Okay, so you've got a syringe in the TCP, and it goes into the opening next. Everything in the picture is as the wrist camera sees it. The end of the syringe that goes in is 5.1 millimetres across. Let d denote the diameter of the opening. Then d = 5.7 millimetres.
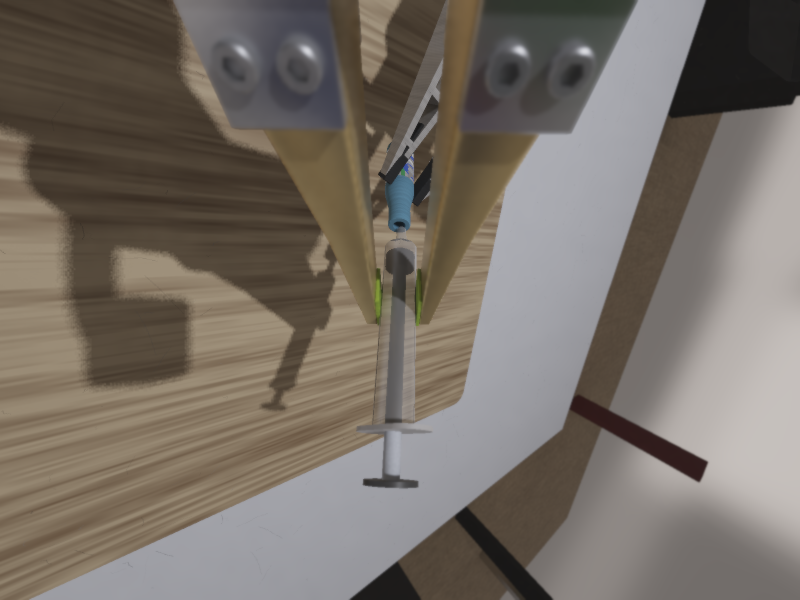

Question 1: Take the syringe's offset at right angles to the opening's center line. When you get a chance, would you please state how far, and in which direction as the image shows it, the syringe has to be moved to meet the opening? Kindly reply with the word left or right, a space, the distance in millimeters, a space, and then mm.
left 1.1 mm
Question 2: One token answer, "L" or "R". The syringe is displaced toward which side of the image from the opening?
R
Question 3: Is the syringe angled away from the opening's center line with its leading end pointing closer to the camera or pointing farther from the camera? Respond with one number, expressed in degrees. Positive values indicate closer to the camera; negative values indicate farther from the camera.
0
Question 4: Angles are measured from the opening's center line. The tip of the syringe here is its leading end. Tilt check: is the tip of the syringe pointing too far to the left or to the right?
right
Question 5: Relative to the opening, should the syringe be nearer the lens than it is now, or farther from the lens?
Nearer
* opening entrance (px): (399, 225)
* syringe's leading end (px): (401, 229)
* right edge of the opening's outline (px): (405, 225)
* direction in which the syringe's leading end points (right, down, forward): [0.04, -0.88, 0.48]
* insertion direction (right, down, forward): [0.01, -0.88, 0.47]
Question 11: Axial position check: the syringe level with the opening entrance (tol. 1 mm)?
yes
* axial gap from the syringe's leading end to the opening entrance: 0.2 mm
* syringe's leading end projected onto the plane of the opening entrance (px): (401, 229)
